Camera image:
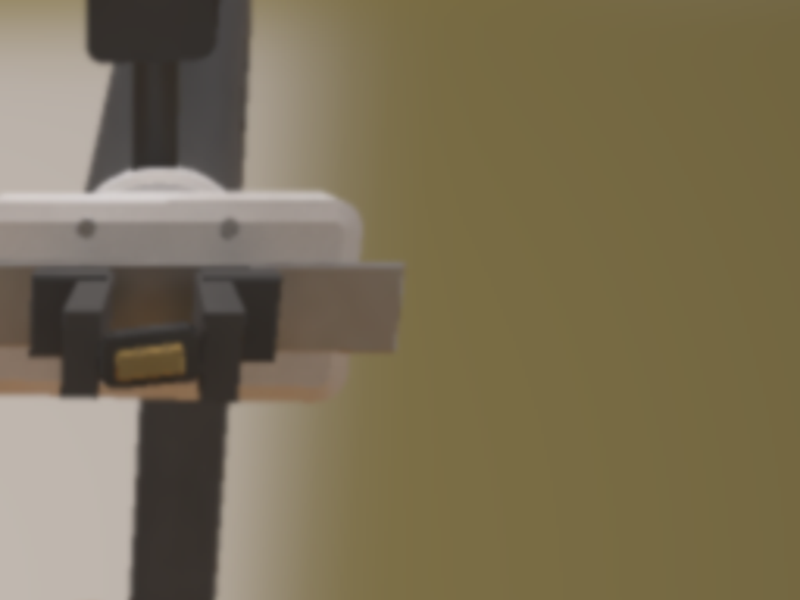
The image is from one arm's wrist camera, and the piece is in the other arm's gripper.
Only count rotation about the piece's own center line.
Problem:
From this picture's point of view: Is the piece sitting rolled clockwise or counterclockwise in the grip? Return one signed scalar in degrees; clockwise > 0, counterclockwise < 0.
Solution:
-8

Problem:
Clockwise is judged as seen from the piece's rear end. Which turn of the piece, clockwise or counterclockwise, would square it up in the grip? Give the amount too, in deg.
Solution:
8 deg counterclockwise

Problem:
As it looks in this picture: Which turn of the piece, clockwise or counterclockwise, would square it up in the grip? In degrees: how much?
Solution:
8 deg clockwise
